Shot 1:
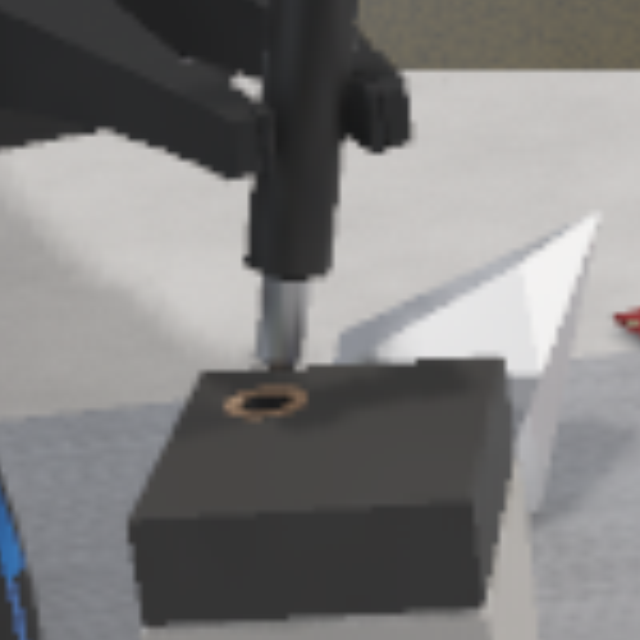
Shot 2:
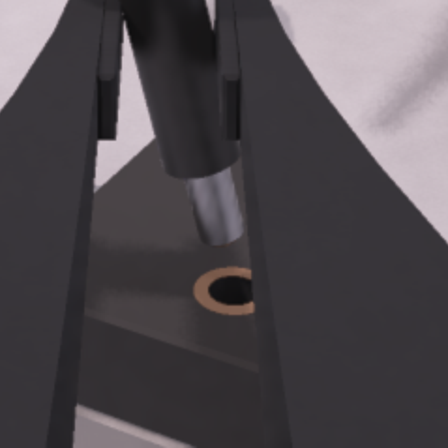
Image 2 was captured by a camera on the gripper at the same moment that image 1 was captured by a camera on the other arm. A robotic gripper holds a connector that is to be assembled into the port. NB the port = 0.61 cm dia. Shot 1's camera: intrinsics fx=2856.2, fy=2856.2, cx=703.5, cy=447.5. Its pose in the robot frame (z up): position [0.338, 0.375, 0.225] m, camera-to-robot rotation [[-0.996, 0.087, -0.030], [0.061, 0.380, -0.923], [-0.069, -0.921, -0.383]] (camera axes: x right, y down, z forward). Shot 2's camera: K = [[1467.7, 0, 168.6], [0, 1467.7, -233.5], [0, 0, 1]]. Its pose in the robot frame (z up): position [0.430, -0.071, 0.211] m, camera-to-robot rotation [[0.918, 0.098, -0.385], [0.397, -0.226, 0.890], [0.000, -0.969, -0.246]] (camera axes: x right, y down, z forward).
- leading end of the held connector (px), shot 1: (278,363)
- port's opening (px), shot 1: (266,402)
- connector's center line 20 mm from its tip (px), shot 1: (295,188)
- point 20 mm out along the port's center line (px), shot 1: (243,234)
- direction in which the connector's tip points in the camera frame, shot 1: [-0.14, 0.95, 0.28]
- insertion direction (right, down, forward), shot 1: [0.07, 0.92, 0.38]
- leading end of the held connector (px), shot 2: (223,237)
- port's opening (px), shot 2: (233,290)
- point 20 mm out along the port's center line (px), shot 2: (235,136)
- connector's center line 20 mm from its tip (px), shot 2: (184,87)
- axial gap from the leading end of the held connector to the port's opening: 5.3 mm
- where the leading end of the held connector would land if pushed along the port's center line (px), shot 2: (222,277)
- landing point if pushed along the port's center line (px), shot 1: (284,407)
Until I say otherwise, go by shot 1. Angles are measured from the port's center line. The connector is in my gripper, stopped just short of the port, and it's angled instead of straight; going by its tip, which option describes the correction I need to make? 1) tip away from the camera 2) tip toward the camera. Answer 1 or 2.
1
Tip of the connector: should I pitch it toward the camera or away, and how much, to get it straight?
Away, 4.1°
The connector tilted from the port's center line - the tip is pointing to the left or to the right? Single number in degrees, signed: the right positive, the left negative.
-12.7
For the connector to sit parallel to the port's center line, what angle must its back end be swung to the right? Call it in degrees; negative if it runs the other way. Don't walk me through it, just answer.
-12.7
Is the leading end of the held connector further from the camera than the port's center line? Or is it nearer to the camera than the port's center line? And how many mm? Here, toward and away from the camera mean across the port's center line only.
2.3 mm nearer
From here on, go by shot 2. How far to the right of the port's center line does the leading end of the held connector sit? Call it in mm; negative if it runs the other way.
-1.3
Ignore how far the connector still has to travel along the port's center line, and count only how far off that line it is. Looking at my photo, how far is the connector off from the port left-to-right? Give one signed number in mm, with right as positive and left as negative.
-1.3 mm
